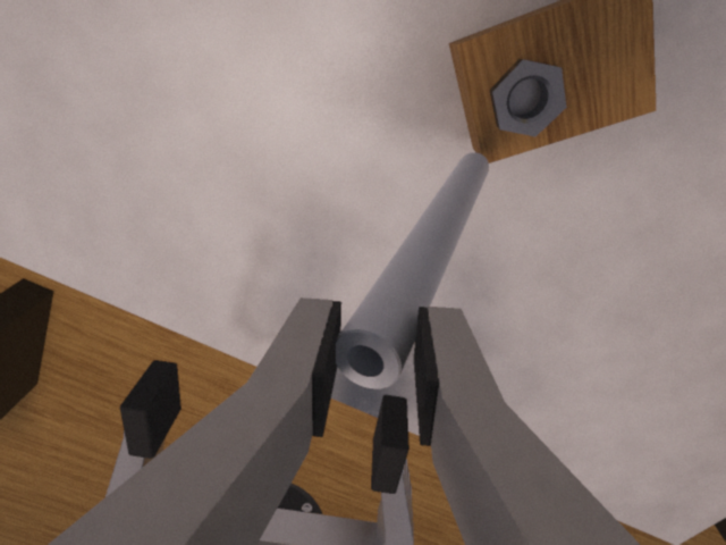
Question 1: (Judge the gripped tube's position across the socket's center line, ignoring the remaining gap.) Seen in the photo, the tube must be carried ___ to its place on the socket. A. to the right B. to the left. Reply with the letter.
A
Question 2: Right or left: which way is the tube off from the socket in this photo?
It's off to the left.
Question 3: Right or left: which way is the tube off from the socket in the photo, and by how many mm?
Left, 25.2 mm
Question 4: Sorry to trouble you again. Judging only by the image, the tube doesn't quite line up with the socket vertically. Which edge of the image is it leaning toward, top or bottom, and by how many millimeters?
Bottom, 25.0 mm
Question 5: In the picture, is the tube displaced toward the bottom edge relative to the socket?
Yes
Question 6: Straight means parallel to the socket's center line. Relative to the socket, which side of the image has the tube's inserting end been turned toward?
Right
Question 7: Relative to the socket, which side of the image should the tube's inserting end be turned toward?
Left
